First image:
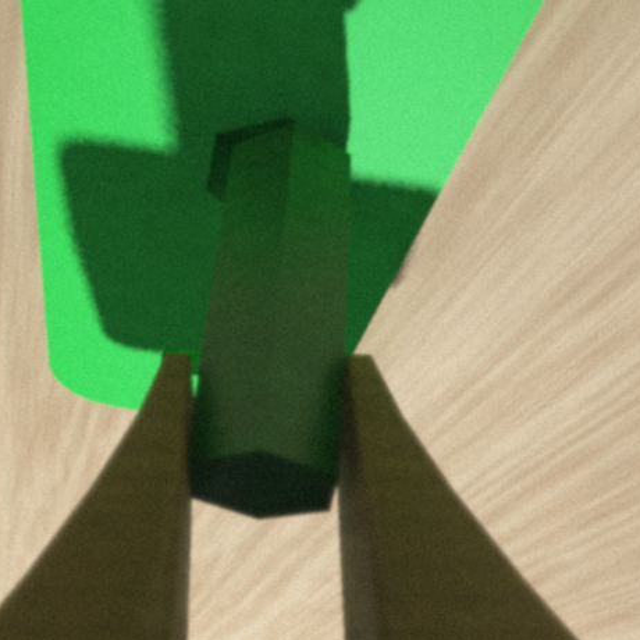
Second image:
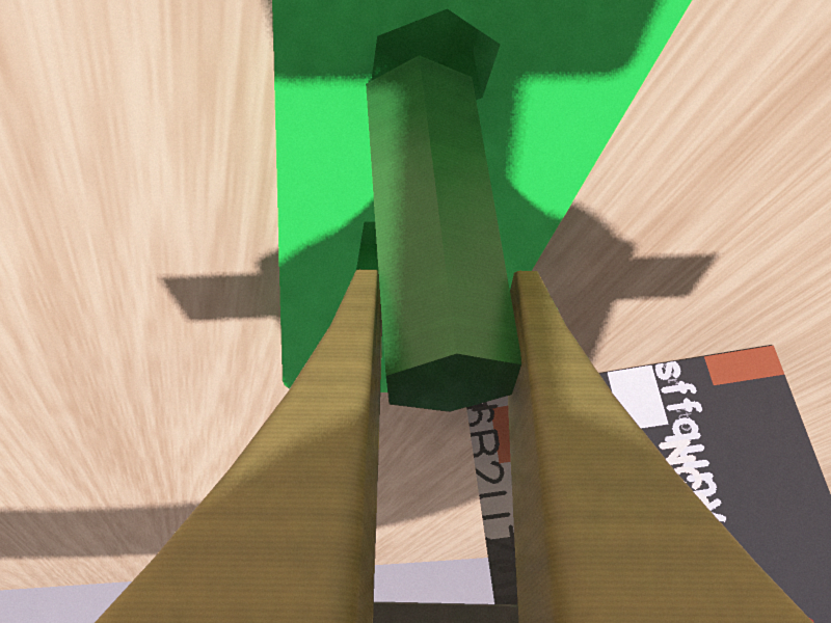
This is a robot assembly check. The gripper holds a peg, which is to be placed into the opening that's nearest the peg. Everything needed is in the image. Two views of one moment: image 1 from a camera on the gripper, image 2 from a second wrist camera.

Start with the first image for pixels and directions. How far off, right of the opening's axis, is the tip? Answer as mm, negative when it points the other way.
1.9
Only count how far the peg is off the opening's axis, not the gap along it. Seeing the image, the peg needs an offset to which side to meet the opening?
The left
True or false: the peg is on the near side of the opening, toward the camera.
True
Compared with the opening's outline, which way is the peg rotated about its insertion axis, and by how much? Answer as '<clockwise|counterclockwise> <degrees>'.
counterclockwise 9.5
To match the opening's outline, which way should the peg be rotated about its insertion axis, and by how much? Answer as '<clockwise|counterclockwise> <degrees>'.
clockwise 9.5
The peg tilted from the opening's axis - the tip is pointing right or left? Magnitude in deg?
0.9 degrees left
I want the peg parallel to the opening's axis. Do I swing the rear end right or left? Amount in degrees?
0.9 degrees left
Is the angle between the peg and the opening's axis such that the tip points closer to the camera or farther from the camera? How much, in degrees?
1.0 degrees closer
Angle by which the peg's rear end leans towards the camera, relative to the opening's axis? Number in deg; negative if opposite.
-1.0
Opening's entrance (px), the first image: (272, 176)
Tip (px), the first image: (289, 176)
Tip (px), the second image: (419, 103)
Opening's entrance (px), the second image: (433, 68)
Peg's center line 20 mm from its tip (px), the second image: (435, 240)
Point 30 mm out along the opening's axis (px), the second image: (467, 286)
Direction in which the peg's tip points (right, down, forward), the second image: [-0.08, -0.87, 0.48]
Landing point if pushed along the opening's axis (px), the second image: (416, 86)
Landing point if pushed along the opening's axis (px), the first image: (291, 159)
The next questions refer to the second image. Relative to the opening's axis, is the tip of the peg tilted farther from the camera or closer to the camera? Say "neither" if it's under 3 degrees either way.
neither
